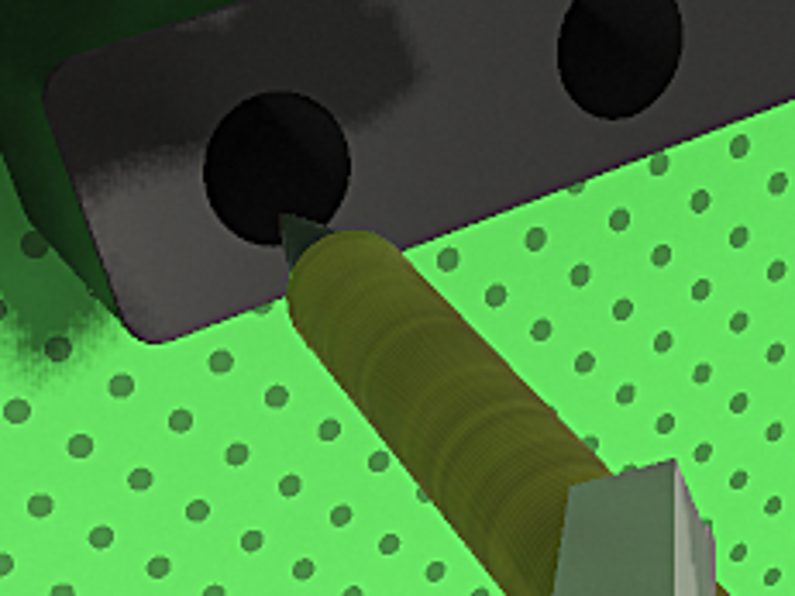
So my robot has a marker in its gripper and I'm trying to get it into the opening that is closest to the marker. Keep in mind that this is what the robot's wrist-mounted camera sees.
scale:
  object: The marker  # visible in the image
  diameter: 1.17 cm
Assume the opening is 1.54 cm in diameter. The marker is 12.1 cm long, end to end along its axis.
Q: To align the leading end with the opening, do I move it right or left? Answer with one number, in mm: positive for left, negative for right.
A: -2.5

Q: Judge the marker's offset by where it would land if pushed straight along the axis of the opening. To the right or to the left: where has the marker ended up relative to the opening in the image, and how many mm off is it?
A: To the left, 2.5 mm

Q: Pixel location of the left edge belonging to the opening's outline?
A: (204, 183)

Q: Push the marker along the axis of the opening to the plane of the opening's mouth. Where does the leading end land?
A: (257, 196)

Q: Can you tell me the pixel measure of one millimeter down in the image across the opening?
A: 10.1

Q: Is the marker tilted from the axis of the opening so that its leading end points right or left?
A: Right

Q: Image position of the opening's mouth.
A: (278, 170)

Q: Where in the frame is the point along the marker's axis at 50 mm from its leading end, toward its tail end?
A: (479, 442)

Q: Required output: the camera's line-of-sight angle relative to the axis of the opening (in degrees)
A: 26°

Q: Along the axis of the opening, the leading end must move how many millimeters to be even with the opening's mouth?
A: 7.5 mm

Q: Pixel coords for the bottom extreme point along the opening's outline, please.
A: (287, 245)

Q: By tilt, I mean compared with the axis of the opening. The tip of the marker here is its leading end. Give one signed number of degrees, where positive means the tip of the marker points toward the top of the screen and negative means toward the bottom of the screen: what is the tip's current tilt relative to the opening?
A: 2

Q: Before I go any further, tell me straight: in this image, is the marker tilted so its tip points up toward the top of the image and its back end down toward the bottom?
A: Yes

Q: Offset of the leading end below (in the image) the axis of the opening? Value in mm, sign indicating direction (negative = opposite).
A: 2.2

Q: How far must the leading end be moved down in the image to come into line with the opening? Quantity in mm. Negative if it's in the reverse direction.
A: -2.2

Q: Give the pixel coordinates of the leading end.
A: (284, 219)

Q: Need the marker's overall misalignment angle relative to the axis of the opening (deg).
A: 4°
